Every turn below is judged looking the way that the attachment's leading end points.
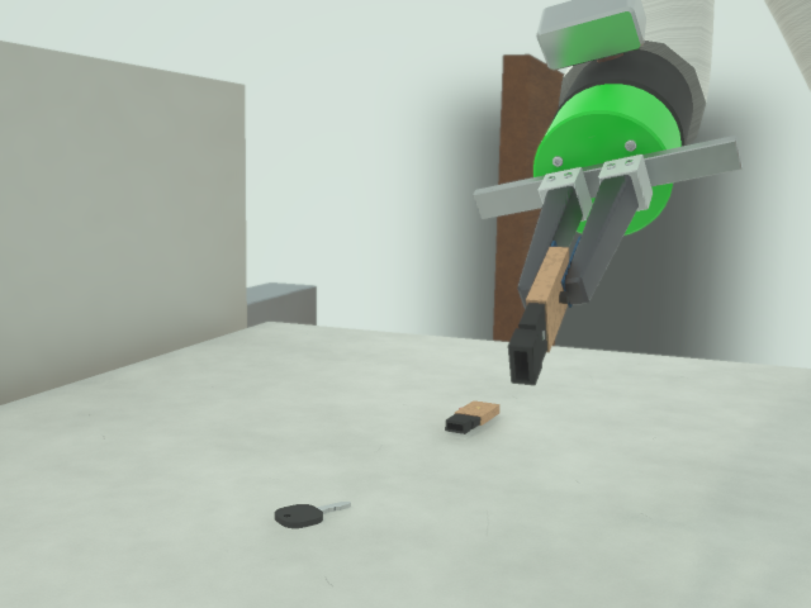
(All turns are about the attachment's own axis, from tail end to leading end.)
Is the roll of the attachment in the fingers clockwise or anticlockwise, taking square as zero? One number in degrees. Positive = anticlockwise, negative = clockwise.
14

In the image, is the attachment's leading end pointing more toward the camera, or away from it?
toward

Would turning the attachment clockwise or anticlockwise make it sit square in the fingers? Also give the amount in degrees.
14° clockwise
